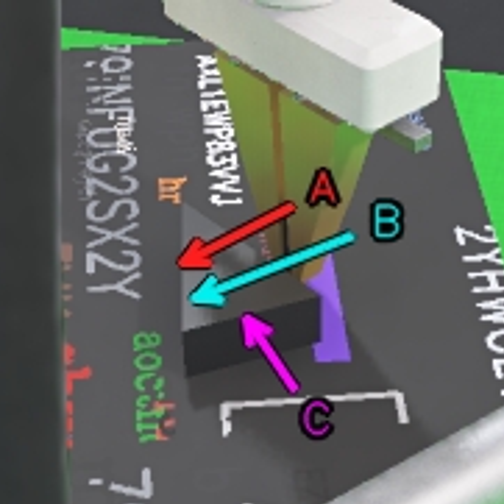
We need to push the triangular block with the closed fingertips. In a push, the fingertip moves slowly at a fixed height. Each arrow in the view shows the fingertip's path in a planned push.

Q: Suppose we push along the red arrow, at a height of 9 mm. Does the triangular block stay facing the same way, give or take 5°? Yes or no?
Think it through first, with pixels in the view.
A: The push goes from [290, 207] to [183, 262].
In the view, it goes mostly left.
The center of mass is at [229, 297].
The push's line passes above the center of mass.
Pushing left, above the center of mass, turns it counterclockwise.
Answer: No
